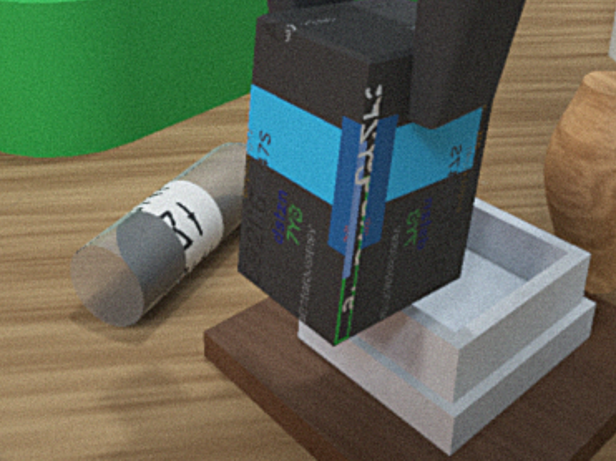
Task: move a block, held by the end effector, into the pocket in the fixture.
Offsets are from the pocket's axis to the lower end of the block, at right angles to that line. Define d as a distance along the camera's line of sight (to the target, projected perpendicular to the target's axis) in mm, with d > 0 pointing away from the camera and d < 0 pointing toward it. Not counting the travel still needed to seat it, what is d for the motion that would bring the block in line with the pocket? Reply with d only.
22.7
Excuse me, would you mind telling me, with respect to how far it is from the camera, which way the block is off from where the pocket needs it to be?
Too near the camera
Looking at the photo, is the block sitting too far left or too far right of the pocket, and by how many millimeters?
Too far left, 18.4 mm
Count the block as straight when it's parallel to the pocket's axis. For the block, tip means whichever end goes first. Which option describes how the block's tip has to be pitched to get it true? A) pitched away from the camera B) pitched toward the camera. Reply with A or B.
A
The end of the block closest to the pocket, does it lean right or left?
It leans left.
